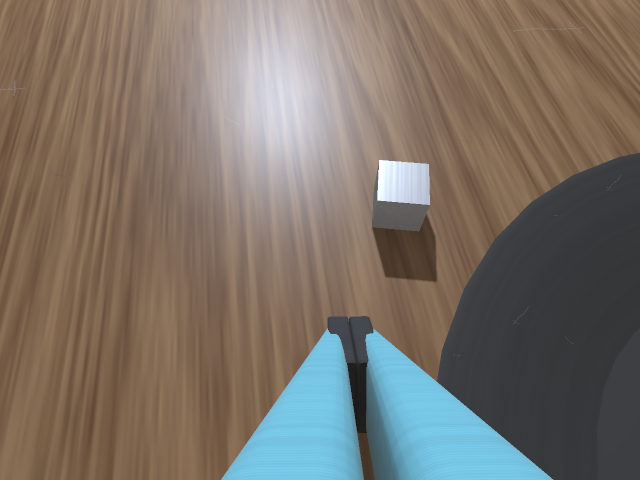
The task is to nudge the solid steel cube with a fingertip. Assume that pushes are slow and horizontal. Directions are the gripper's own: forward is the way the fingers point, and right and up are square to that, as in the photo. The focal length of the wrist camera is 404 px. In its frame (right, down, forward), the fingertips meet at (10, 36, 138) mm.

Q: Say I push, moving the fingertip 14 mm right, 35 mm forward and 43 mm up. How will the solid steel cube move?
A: It slides, and turns clockwise by about 20° (seen from above).
